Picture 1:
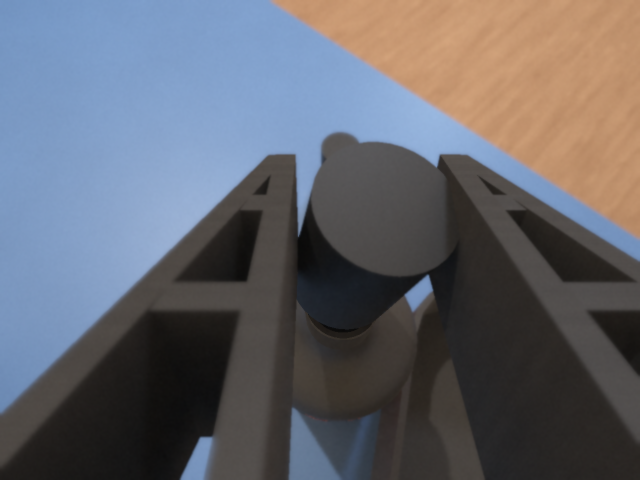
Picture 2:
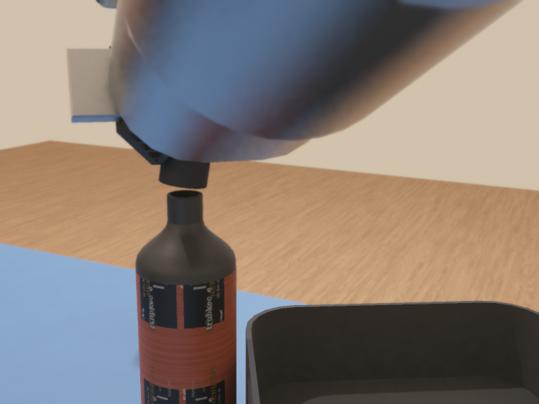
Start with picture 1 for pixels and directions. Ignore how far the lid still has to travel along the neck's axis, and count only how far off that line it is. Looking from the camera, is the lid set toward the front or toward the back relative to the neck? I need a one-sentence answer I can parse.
It is set toward the back.
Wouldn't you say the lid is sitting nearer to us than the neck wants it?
No
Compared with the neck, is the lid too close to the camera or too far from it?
Too far
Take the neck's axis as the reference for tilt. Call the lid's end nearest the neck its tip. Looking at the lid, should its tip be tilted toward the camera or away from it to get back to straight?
away
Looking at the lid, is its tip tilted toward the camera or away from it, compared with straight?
toward
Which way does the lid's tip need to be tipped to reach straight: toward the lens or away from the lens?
Away from the lens, by 3°.
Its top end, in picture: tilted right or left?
right
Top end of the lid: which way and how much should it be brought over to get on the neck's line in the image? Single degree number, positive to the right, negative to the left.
-9°
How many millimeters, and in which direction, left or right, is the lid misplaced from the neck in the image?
0.8 mm, left
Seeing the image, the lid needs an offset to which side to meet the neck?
The right
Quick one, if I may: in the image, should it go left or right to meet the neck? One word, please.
right
